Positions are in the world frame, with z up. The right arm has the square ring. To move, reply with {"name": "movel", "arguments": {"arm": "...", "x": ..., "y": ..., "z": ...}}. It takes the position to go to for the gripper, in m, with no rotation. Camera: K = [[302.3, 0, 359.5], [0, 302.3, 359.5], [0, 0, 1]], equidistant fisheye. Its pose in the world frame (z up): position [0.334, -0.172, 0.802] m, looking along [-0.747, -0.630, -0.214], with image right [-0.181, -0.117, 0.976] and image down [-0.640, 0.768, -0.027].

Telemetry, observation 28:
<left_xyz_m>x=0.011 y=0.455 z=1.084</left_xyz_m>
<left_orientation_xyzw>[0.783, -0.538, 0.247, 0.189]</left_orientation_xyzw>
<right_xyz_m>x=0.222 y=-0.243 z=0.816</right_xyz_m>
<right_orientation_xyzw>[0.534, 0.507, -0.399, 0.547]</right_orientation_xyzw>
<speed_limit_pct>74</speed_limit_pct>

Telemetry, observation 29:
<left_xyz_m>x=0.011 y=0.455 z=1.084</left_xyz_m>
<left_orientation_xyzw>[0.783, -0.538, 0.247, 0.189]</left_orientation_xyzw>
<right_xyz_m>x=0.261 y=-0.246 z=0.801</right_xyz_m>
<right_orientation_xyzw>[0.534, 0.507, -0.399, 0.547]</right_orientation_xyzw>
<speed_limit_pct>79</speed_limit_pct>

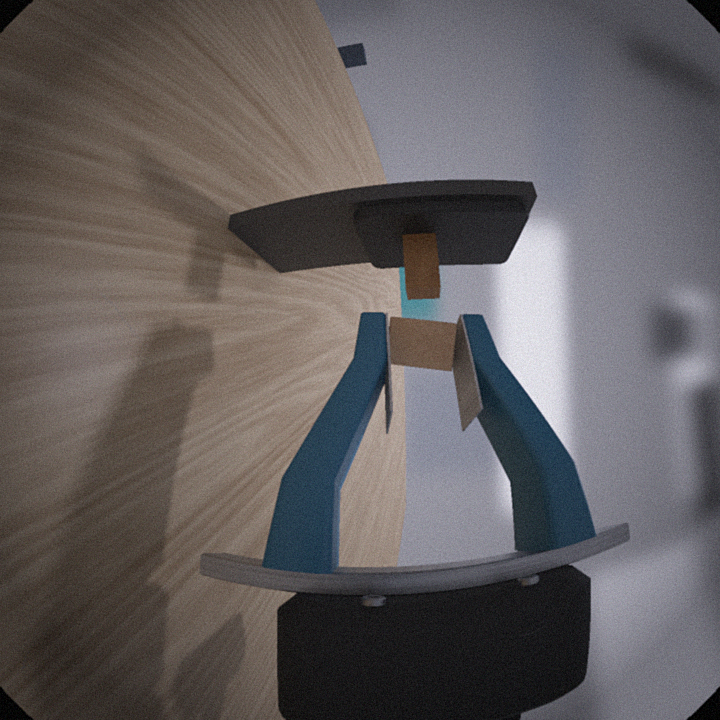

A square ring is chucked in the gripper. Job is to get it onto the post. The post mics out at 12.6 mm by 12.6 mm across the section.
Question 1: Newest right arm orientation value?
[0.534, 0.507, -0.399, 0.547]

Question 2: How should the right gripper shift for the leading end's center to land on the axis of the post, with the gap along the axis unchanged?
{"name": "movel", "arguments": {"arm": "right", "x": 0.255, "y": -0.249, "z": 0.801}}
